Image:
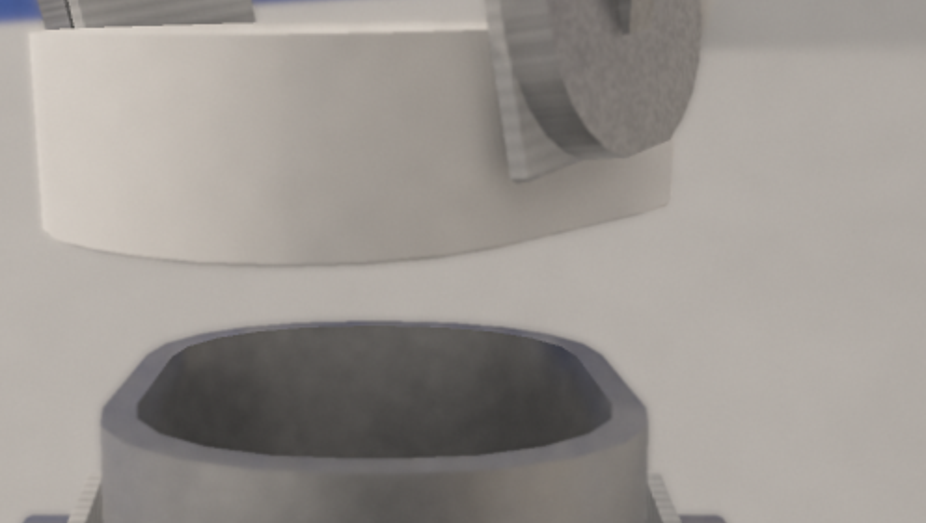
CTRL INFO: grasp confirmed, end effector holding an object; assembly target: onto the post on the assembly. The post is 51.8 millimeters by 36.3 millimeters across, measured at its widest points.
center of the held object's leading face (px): (374, 209)
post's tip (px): (374, 378)
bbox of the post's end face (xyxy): [101, 320, 649, 473]
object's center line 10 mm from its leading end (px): (373, 83)
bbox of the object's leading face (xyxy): [45, 170, 671, 268]
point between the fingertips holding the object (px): (377, 166)
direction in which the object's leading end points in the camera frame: [0.01, 0.97, 0.25]
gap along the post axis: 11.1 mm
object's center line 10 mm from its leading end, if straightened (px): (374, 83)
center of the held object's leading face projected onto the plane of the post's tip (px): (374, 343)
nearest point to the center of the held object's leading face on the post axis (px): (374, 226)

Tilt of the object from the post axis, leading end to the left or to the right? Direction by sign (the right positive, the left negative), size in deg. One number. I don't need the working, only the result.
+1

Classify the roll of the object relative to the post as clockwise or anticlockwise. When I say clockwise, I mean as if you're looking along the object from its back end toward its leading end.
clockwise

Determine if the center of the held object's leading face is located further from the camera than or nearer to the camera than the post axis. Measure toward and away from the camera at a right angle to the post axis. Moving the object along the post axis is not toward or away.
further

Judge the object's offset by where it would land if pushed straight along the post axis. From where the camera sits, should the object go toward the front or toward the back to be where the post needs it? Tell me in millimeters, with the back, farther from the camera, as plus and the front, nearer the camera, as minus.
-14.1 mm
